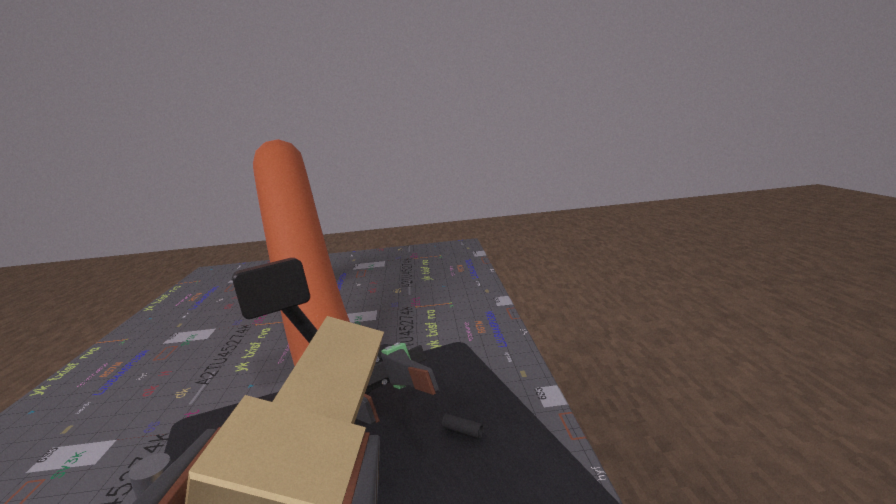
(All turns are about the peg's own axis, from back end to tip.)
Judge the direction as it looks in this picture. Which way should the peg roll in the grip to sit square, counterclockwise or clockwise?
counterclockwise
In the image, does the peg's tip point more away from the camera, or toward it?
away
